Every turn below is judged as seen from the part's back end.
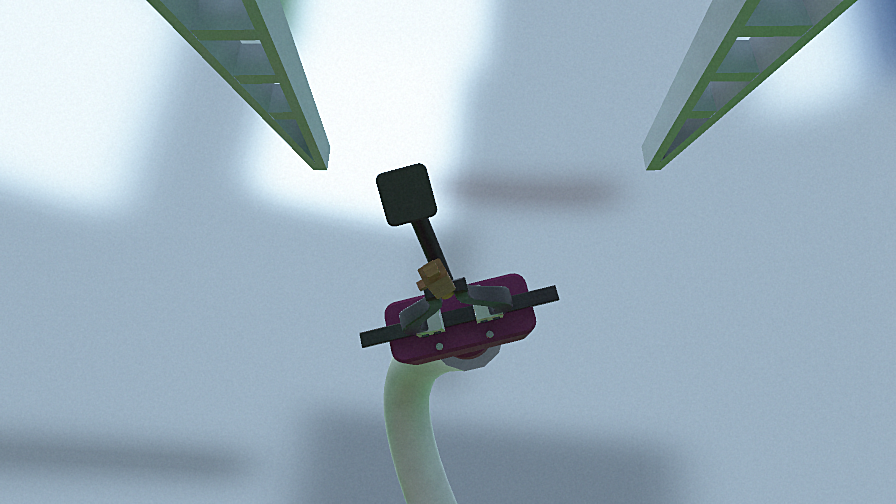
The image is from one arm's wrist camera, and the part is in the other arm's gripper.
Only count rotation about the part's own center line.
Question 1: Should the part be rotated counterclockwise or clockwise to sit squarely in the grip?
counterclockwise
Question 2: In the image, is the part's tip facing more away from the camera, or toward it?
toward
